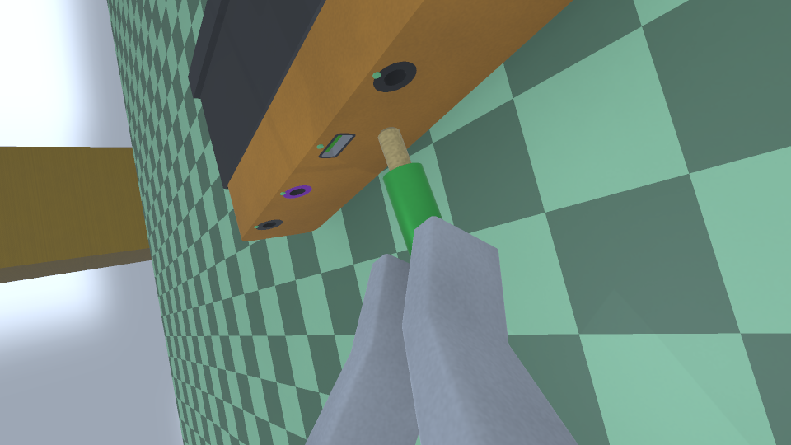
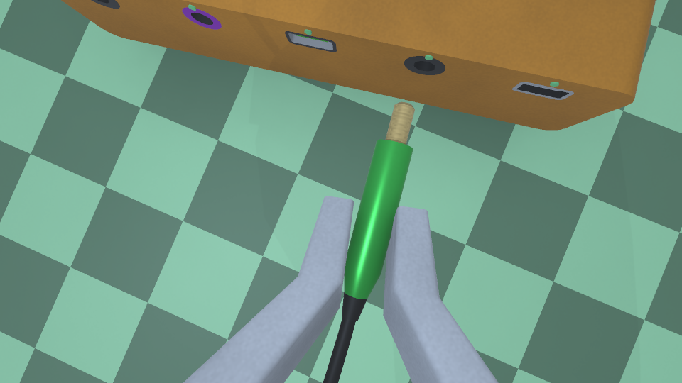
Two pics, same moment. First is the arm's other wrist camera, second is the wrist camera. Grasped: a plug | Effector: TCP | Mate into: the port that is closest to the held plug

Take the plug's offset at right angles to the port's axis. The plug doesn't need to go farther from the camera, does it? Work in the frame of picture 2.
Yes, it does.
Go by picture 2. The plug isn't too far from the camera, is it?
No, it isn't.
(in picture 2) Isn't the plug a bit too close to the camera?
Yes
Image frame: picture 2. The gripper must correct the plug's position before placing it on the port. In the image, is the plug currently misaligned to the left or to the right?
To the left
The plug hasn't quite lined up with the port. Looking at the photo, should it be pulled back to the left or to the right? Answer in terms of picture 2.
It should be pulled back to the right.
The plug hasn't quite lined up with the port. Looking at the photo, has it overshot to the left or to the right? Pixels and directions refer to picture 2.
It has overshot to the left.
